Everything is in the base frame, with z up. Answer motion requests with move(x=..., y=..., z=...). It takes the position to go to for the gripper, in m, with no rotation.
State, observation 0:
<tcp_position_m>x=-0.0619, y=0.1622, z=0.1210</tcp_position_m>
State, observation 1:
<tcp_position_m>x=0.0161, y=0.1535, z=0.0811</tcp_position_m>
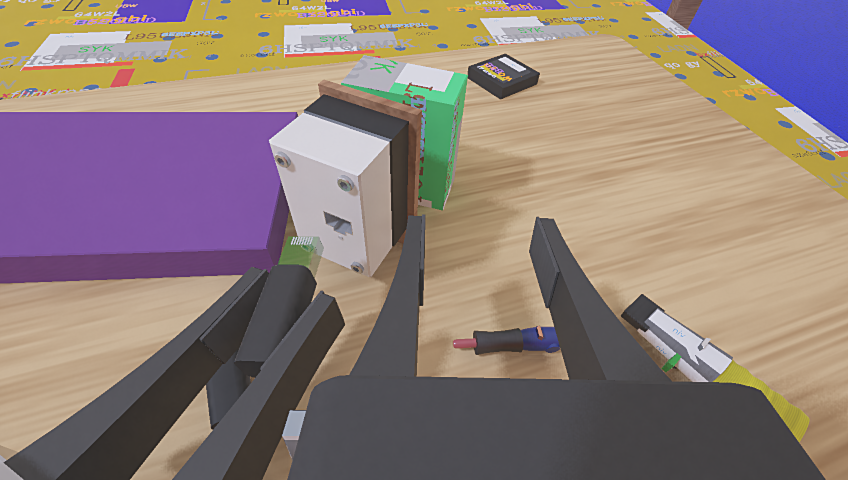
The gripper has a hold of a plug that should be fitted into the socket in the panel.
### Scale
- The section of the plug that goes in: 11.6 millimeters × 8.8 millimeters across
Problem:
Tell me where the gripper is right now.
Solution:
x=0.0161, y=0.1535, z=0.0811

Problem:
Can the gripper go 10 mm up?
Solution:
move(x=0.0161, y=0.1535, z=0.0911)
